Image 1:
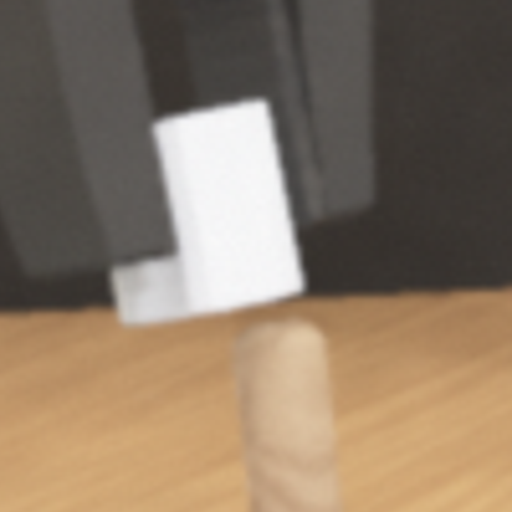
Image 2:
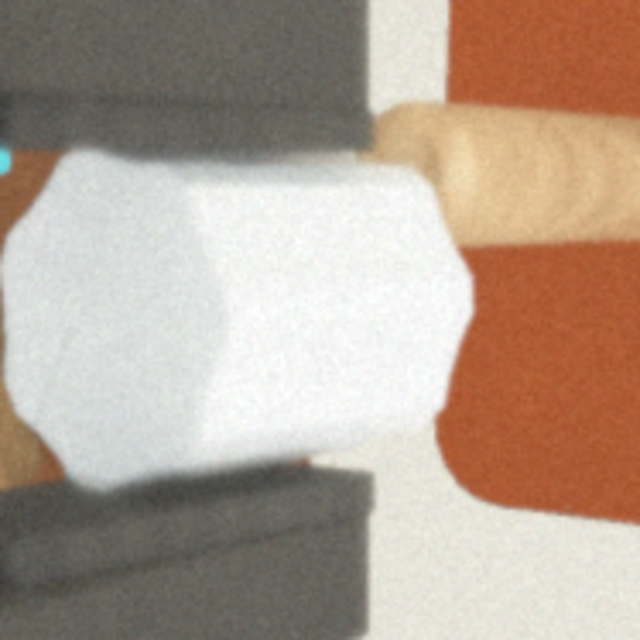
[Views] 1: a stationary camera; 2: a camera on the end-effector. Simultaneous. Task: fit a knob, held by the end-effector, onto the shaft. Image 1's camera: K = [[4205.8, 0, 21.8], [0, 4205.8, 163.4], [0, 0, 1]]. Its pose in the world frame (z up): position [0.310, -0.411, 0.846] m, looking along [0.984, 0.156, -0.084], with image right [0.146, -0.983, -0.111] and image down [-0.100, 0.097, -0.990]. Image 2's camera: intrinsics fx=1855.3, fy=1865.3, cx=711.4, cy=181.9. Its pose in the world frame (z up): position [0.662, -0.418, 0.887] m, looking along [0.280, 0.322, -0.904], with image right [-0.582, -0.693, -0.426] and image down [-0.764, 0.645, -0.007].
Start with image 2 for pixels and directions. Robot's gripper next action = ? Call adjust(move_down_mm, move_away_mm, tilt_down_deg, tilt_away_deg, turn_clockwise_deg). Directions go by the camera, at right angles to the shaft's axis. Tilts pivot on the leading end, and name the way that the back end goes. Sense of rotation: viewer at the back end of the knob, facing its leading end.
adjust(-7.2, -1.2, 0, -7, 0)
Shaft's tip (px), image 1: [276, 326]
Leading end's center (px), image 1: [211, 309]
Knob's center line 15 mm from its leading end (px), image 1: [180, 152]
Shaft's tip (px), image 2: [400, 174]
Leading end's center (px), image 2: [359, 299]
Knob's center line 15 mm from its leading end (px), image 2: [155, 314]
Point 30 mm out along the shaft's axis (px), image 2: [11, 167]
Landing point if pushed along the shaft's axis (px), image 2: [387, 296]
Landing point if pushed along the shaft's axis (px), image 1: [214, 338]

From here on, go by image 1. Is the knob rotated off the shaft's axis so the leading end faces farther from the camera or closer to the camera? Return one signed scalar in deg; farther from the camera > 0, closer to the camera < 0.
-5

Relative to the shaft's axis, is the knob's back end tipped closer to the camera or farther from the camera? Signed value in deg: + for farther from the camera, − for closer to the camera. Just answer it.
+5
